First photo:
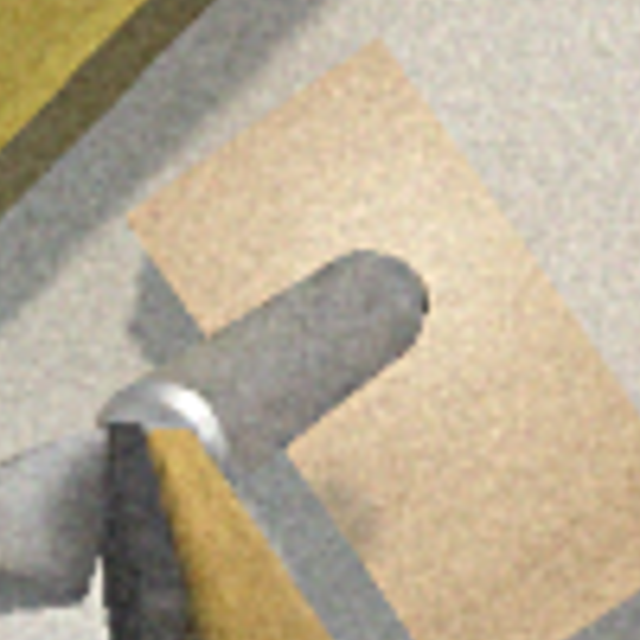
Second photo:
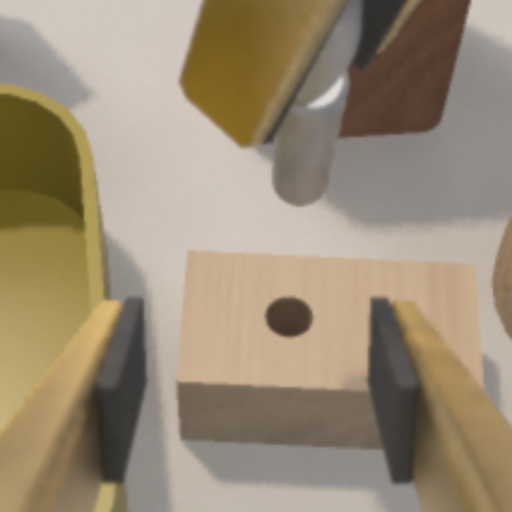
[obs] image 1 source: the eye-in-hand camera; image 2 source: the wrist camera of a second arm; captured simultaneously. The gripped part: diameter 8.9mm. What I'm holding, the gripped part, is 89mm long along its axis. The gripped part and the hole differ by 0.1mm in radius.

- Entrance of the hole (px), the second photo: x=289, y=316
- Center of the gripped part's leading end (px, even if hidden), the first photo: x=372, y=304
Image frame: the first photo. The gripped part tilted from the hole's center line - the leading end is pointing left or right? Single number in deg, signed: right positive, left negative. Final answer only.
18.0
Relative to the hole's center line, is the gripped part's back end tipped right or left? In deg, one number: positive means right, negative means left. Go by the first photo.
-18.0
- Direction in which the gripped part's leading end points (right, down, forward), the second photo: [0.00, 0.14, 0.99]
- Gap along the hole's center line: 39.1 mm
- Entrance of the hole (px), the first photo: x=379, y=302
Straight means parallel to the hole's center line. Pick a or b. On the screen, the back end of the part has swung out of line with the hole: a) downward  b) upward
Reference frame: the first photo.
a
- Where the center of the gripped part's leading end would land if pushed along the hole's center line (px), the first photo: x=379, y=295
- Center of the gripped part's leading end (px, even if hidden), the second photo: x=299, y=180
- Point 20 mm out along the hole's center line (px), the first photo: x=376, y=307
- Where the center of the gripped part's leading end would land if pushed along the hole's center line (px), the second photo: x=286, y=315
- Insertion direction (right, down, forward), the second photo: [-0.02, 0.50, 0.87]
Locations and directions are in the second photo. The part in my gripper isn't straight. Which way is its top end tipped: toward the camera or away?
Toward the camera.
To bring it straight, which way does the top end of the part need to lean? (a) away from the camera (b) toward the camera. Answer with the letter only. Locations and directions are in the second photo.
a
